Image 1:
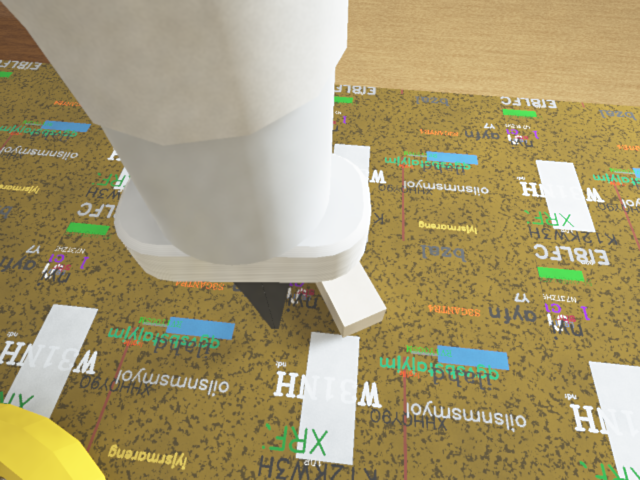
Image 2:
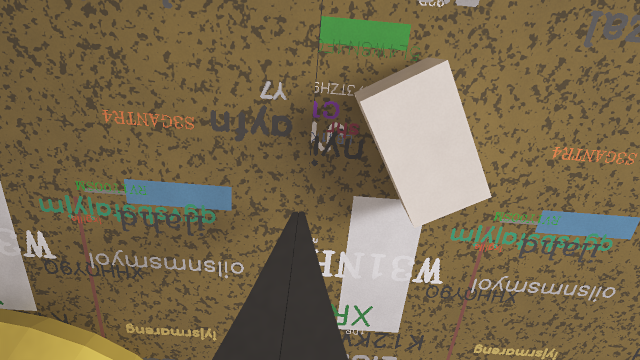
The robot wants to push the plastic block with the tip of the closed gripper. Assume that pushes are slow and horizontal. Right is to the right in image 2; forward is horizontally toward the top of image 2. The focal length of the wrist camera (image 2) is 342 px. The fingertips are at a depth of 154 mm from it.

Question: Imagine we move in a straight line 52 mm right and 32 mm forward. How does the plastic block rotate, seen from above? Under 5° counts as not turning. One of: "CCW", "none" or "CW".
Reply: none

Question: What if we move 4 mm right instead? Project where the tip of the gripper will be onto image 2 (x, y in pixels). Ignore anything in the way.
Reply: [307, 214]

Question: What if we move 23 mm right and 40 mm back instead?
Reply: [347, 286]

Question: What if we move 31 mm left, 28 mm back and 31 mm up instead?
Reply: [218, 313]
